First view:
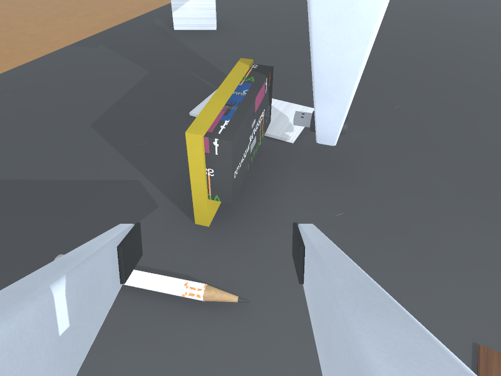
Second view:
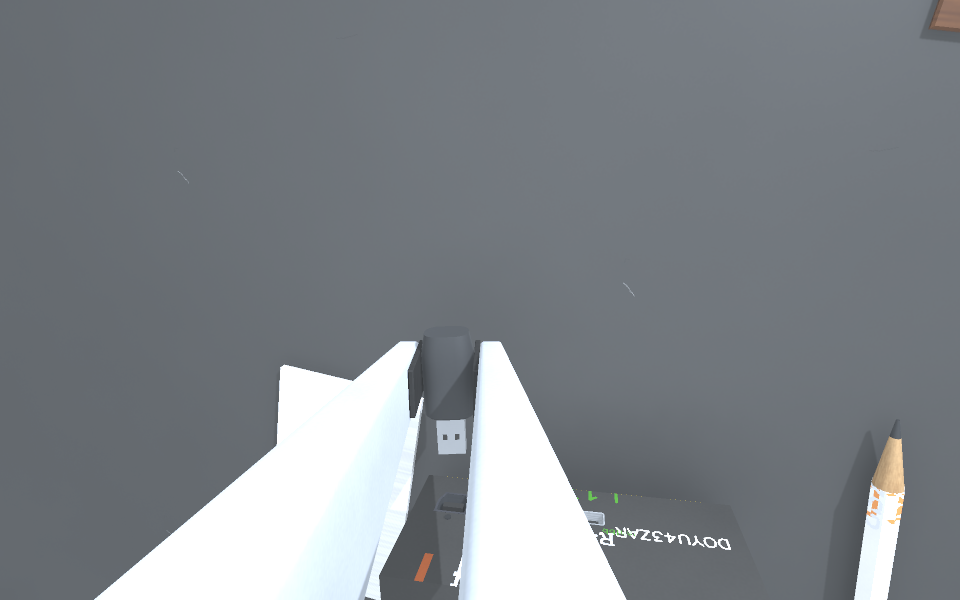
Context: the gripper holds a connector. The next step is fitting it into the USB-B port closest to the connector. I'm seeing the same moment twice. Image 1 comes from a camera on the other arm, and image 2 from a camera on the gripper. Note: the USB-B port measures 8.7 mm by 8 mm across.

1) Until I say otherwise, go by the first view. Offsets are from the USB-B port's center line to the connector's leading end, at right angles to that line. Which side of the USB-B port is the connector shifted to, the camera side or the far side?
The camera side, 1 mm.
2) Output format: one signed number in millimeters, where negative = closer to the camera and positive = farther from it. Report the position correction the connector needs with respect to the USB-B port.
1
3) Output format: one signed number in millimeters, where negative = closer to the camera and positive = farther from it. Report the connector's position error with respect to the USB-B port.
-1
